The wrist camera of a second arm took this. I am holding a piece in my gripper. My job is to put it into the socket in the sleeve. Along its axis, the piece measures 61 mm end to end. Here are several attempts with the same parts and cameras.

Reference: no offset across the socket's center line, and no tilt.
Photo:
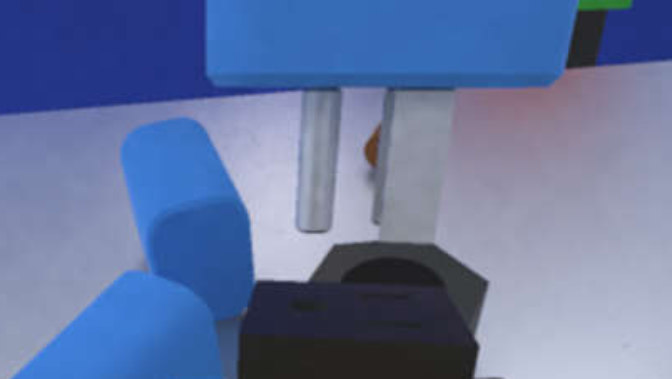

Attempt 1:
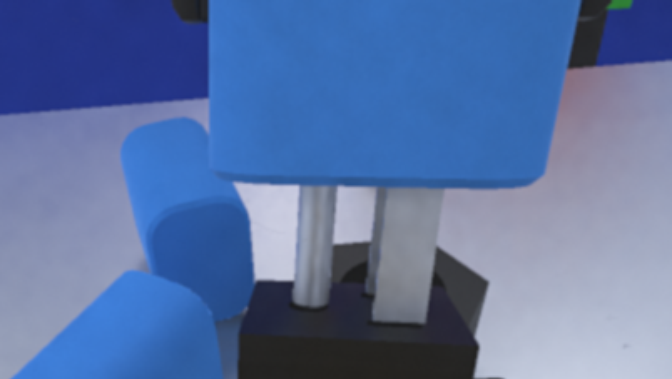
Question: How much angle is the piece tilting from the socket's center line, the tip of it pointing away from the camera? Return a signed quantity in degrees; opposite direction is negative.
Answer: 0
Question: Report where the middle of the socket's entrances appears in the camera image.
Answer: (351, 307)
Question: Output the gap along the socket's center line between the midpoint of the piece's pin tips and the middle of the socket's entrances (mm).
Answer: 0.2 mm

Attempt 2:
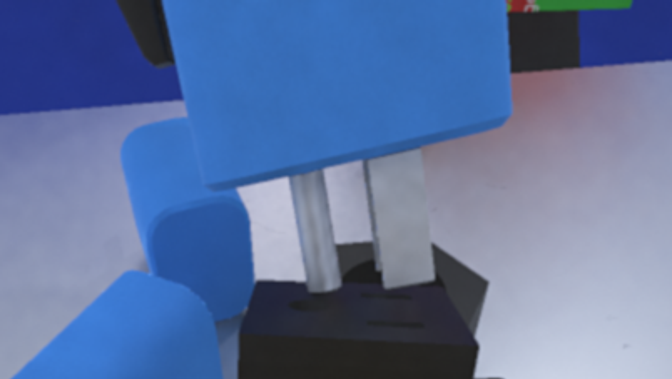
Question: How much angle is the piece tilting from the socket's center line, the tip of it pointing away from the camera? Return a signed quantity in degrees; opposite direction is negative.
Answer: -2
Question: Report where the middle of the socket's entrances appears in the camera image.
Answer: (351, 307)
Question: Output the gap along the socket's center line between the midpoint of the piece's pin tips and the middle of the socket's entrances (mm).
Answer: 2.0 mm

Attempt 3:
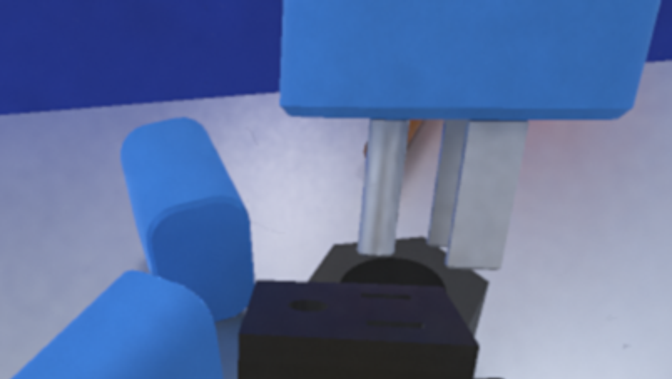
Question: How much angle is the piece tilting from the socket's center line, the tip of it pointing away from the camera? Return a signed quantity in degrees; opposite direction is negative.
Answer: 0
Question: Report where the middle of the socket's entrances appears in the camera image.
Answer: (351, 307)
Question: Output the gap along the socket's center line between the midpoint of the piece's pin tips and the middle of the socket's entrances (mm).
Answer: 7.0 mm

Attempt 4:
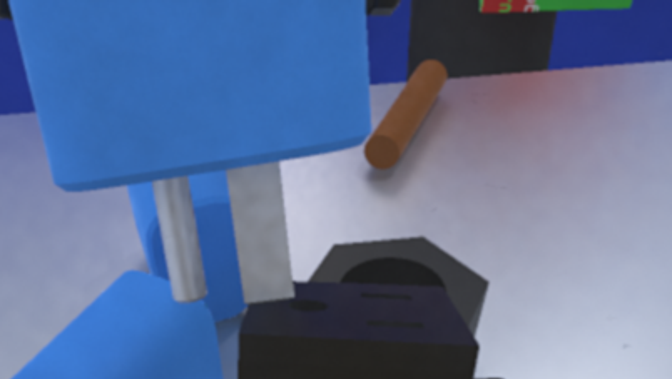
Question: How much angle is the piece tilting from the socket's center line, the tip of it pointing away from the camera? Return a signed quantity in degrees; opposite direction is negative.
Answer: 0
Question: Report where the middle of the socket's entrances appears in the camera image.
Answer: (351, 307)
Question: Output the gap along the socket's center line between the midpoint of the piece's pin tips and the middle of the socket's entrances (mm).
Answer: 1.4 mm

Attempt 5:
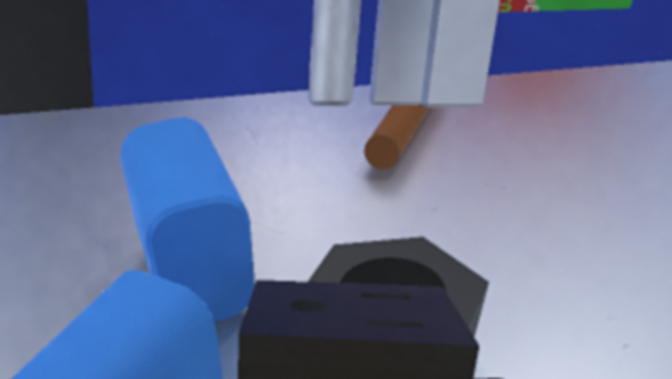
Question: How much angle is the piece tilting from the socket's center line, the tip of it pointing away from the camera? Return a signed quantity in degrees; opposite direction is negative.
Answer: 0
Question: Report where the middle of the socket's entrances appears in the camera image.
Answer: (351, 307)
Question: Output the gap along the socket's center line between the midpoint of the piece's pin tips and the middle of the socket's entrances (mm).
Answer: 25.0 mm
